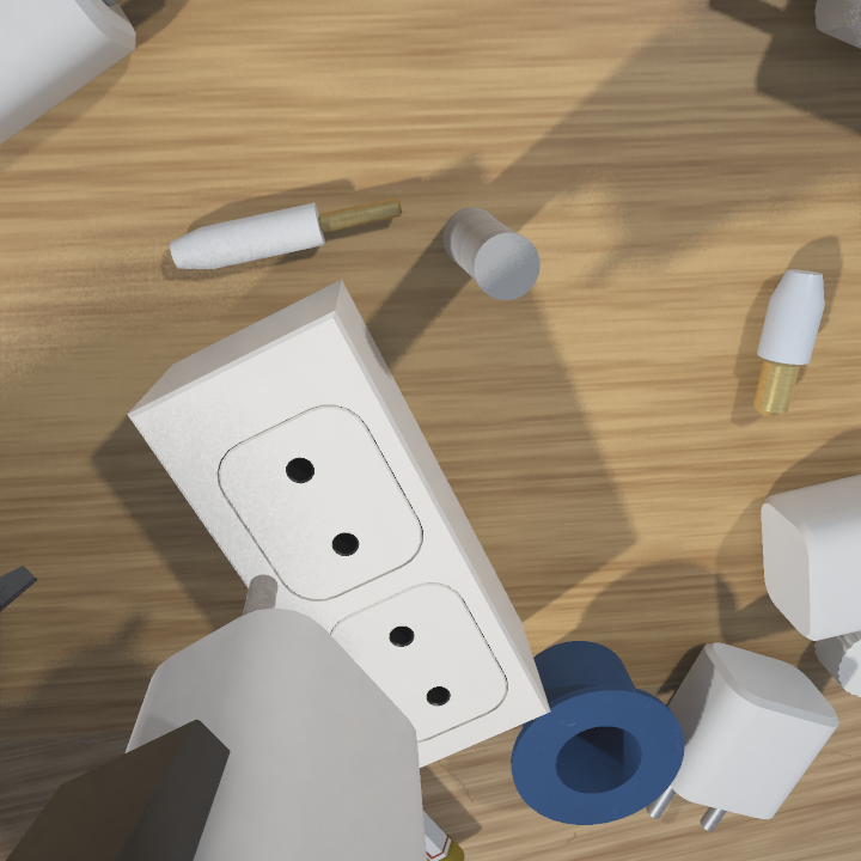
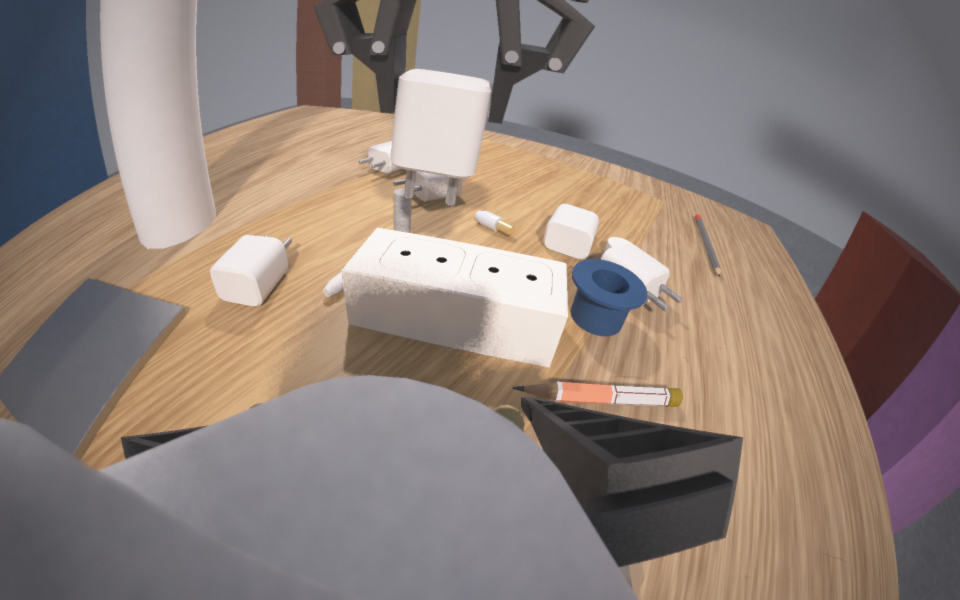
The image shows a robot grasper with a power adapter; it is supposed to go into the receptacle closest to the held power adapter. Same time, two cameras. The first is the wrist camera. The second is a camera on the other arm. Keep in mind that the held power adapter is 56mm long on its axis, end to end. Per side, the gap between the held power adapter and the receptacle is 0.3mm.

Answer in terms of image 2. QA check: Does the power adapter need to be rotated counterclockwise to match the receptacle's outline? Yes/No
No
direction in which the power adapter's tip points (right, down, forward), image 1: [-0.08, -0.44, 0.89]
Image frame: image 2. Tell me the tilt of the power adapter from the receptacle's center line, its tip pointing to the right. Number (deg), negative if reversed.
-4
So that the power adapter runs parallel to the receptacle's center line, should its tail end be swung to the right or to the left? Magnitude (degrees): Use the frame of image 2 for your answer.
4 degrees left
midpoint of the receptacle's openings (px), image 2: (423, 256)
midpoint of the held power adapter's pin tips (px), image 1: (300, 622)
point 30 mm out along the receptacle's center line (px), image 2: (426, 201)
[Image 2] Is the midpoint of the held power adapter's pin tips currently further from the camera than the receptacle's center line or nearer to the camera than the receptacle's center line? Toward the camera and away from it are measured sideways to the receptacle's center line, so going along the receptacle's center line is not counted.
nearer
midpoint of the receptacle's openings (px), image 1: (323, 508)
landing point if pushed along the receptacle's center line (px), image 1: (314, 524)
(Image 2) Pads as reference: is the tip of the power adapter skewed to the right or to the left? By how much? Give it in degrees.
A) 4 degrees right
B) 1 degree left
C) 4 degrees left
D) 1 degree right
C
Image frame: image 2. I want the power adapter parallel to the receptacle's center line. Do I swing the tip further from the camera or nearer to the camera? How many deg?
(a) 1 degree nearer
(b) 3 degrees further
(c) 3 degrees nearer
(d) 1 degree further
c
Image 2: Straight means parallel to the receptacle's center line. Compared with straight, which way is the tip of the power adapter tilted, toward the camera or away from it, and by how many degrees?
Away from the camera, 3°
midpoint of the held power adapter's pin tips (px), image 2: (429, 199)
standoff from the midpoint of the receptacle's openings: 32.8 mm
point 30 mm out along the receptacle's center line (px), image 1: (312, 592)
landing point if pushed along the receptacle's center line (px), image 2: (426, 260)
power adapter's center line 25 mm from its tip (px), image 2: (436, 147)
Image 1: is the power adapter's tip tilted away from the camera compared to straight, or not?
no
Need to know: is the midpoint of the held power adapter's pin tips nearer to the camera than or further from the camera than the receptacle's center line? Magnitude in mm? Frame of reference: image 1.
3.9 mm further
